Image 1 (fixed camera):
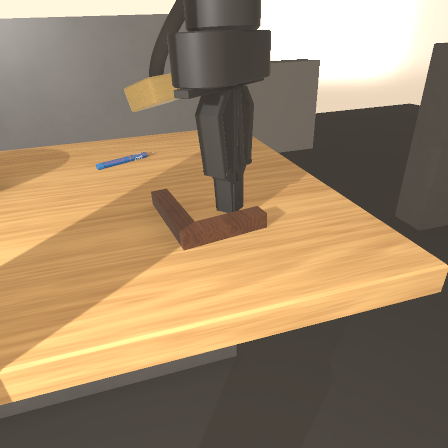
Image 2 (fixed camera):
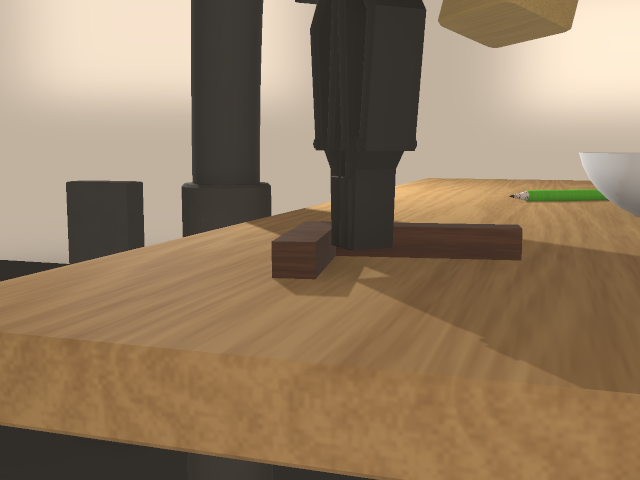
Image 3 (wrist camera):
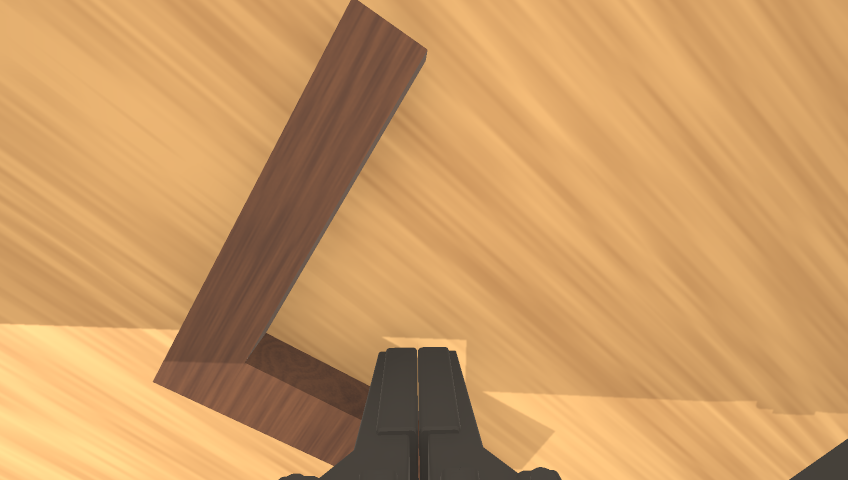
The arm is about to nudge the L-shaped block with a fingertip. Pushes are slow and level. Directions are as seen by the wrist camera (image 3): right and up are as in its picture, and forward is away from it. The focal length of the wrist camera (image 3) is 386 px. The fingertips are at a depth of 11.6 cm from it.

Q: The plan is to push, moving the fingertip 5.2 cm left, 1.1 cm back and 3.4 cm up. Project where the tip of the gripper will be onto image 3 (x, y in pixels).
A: (223, 270)

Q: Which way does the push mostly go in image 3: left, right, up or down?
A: left

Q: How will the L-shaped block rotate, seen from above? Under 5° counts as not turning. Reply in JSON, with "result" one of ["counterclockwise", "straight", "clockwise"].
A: {"result": "straight"}
